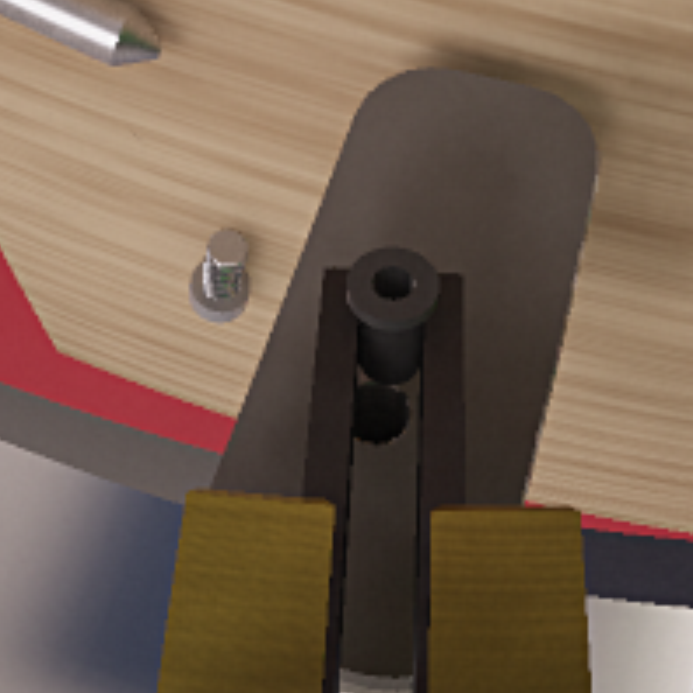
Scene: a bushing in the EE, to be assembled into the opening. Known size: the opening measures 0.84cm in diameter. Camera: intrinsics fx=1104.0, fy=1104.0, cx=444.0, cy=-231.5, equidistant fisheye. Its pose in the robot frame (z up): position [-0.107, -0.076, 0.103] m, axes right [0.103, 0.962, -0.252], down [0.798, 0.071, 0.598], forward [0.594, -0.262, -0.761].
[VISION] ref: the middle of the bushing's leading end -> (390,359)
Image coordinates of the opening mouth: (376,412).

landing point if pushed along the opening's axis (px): (390,389)

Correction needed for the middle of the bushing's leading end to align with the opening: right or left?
left

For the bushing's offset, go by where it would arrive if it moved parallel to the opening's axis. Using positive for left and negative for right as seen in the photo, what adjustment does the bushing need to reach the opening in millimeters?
+2 mm

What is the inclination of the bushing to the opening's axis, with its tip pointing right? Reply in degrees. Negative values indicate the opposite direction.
-2
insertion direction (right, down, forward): [-0.03, 0.78, 0.62]

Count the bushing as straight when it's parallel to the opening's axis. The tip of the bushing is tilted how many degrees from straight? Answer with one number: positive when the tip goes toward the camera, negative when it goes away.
+10°

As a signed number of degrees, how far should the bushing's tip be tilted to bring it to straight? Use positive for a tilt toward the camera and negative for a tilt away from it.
-10°
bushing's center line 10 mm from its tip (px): (391,315)
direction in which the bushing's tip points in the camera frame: [-0.06, 0.88, 0.48]

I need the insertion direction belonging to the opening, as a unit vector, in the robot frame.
[0.99, -0.14, 0.00]

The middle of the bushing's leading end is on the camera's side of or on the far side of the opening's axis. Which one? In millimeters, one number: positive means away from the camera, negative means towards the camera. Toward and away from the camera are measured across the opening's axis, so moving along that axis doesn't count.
3
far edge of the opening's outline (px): (375,383)

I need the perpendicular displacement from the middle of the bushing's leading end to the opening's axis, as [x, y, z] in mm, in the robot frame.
[-0.1, -0.8, 3.7]

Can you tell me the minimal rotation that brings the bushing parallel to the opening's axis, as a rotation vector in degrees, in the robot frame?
[1, 10, -1]
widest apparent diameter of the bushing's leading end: 63 px
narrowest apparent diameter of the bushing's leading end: 51 px
